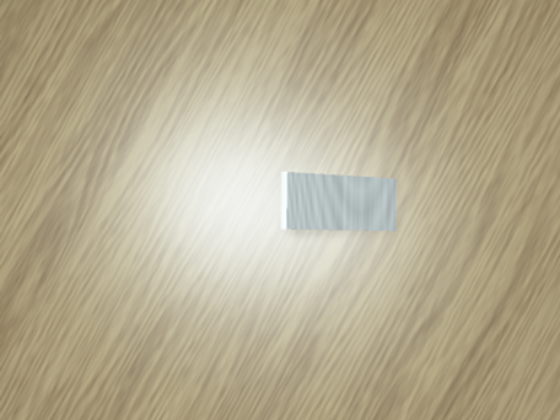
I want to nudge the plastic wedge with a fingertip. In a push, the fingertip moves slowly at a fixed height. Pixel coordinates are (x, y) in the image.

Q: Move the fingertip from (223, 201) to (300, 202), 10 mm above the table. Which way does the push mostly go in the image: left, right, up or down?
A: right

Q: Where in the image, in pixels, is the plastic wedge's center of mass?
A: (324, 202)

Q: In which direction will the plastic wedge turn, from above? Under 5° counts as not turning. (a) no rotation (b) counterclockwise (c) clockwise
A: a
